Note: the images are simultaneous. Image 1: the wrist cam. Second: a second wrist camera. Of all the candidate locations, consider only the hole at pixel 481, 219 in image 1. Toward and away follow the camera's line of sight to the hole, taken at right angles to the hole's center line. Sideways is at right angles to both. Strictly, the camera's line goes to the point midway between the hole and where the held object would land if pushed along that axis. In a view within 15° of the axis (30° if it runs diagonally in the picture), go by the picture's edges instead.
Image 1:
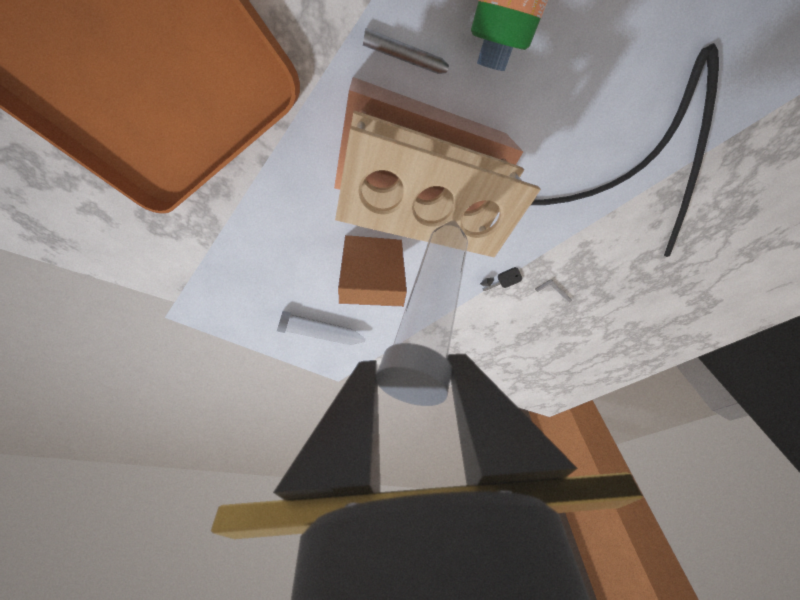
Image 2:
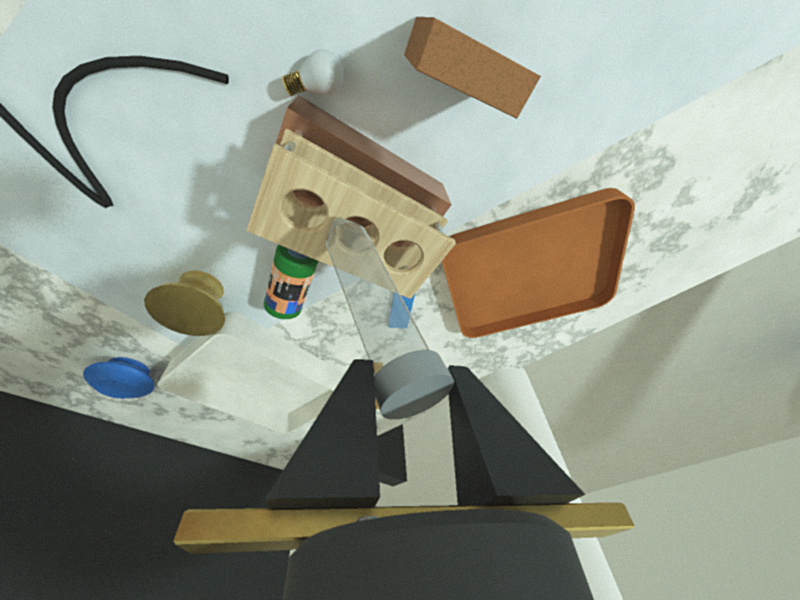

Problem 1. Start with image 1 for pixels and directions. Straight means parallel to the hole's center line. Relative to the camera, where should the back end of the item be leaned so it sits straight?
Away from the camera
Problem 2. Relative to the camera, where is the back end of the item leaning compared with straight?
Toward the camera
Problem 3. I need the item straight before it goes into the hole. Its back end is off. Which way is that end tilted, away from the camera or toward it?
Toward the camera.
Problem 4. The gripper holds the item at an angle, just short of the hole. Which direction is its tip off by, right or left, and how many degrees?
Right, 16 degrees
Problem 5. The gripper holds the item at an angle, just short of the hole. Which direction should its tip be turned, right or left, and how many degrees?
Left, 16 degrees
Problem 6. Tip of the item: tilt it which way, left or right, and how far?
16° to the left
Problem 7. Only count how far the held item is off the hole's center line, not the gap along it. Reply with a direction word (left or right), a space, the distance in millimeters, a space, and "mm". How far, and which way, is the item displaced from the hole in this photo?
left 17.3 mm
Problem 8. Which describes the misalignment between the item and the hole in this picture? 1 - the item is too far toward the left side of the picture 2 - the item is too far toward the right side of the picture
1
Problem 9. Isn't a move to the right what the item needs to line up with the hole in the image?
Yes
